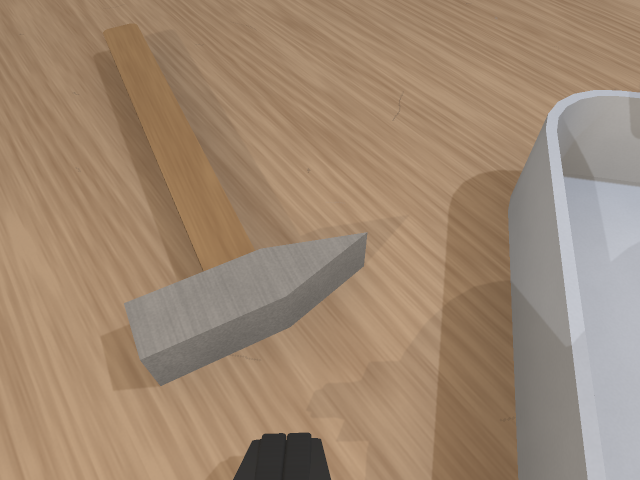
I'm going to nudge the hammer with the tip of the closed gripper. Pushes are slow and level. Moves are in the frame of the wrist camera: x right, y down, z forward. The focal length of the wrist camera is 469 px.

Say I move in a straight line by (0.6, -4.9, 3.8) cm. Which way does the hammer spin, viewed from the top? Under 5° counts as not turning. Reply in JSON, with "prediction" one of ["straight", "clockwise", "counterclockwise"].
{"prediction": "counterclockwise"}
